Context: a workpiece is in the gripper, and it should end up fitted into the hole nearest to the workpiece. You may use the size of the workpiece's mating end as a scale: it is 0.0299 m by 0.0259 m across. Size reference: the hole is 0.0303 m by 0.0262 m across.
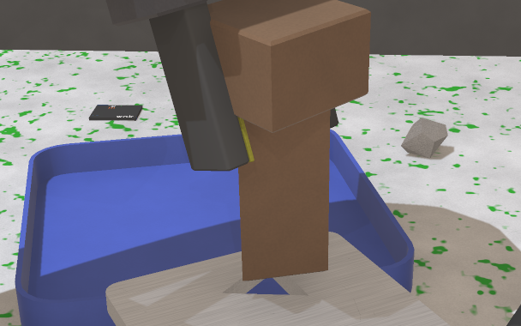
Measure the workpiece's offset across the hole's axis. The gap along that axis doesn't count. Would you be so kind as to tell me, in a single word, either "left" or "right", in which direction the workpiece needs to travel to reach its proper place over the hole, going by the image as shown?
left
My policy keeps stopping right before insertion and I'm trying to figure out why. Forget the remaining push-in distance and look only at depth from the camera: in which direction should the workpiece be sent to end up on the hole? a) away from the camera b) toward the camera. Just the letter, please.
a
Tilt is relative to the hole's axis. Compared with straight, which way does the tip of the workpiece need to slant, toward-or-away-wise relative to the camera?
Toward the camera
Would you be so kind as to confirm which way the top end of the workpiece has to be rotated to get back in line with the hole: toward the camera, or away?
Away
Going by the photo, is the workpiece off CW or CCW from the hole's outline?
It's off 15° CCW.
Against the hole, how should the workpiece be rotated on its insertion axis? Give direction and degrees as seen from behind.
Clockwise 15°
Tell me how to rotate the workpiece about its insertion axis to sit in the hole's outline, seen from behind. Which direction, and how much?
Clockwise, 15 degrees
